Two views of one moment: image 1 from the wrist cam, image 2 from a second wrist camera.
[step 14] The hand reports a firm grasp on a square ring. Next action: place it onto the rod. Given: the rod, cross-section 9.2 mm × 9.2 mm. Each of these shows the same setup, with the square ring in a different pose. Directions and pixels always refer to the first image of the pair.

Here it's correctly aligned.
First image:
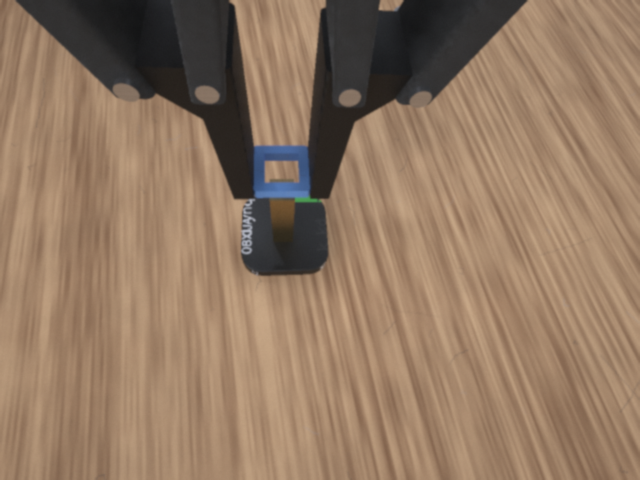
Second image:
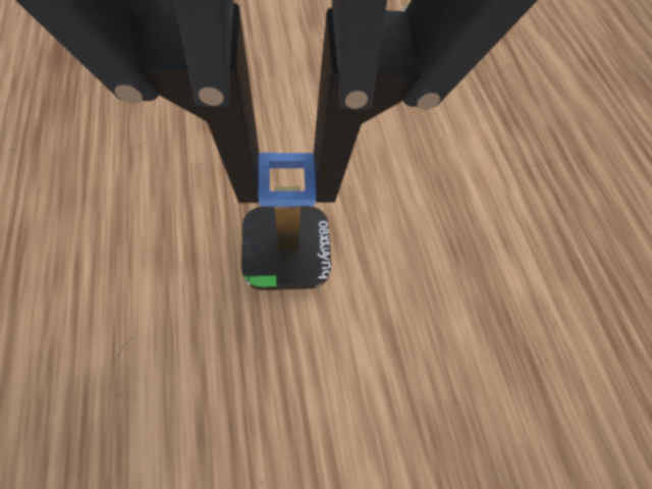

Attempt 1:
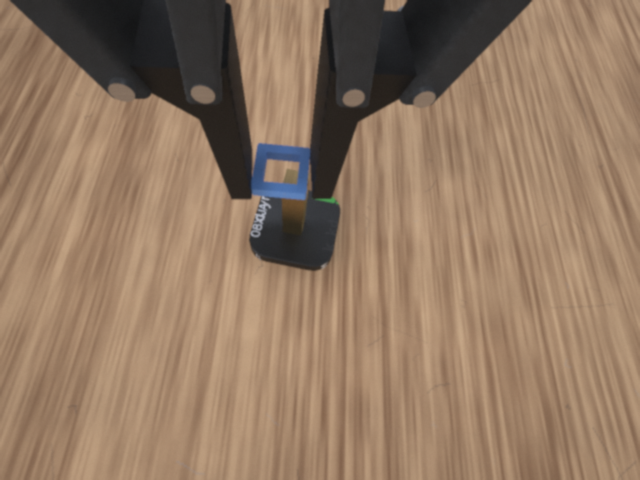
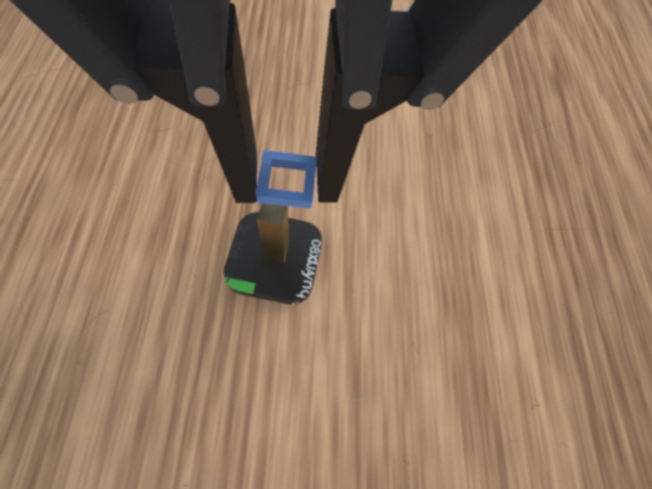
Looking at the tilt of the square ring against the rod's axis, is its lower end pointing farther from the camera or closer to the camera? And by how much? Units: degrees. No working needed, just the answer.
farther, 1°

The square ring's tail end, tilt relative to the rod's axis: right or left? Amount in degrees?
left, 2°

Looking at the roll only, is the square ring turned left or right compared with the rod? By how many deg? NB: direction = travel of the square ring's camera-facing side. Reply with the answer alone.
right, 7°

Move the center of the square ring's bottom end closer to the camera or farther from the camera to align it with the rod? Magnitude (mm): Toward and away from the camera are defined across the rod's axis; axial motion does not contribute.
farther, 4.9 mm
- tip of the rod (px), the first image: (295, 180)
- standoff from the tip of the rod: 11.1 mm

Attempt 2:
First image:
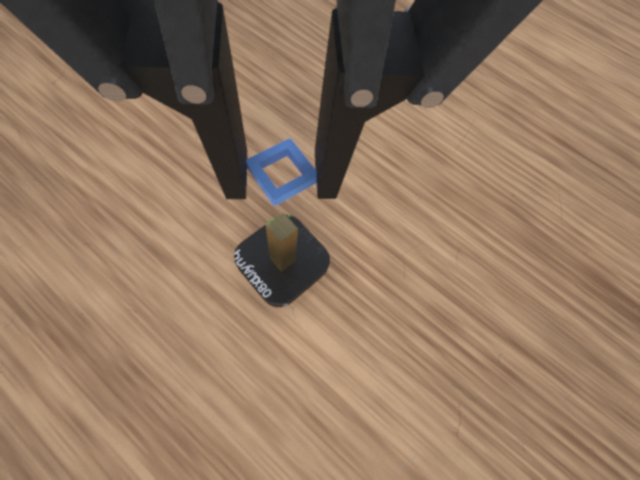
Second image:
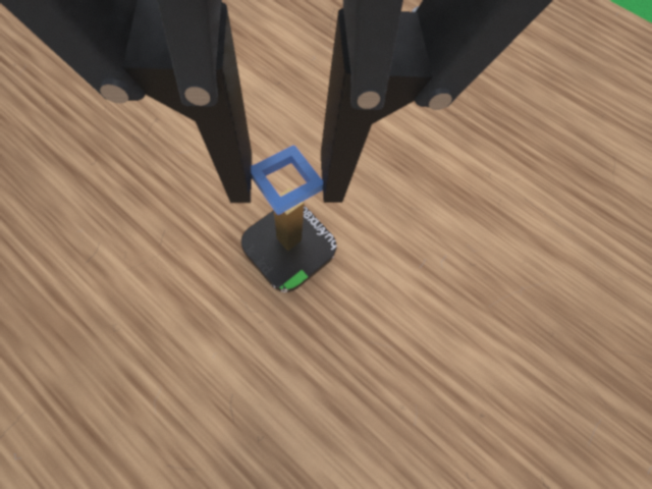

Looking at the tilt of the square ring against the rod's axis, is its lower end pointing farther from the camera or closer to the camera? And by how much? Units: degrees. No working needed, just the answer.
0°

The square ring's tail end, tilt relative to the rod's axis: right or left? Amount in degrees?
0°

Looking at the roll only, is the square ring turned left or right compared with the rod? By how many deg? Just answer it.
left, 7°

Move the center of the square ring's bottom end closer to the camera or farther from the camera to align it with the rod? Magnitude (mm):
closer, 7.8 mm
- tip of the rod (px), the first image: (281, 226)
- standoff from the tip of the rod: 25.7 mm

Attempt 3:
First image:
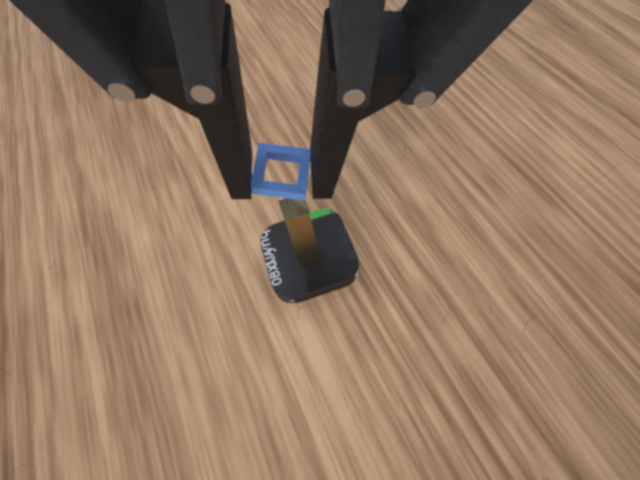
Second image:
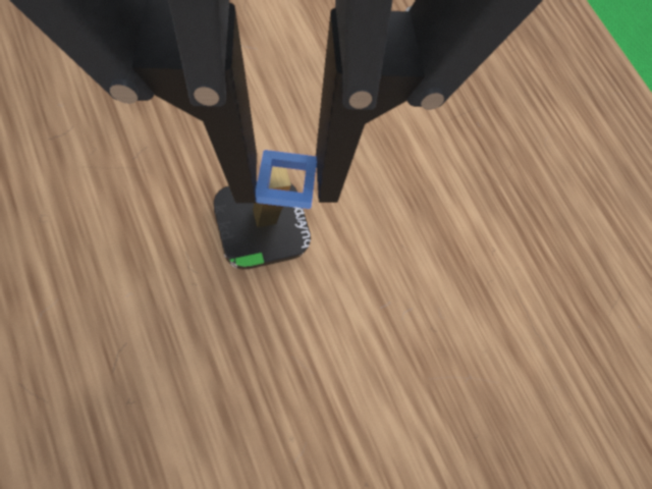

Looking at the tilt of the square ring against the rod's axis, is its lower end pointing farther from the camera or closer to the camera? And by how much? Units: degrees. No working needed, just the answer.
farther, 7°

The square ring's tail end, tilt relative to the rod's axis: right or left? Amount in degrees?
right, 9°

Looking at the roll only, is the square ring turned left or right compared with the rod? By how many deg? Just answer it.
left, 23°

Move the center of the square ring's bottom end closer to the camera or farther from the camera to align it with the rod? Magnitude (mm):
closer, 7.7 mm
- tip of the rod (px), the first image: (293, 206)
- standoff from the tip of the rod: 9.3 mm
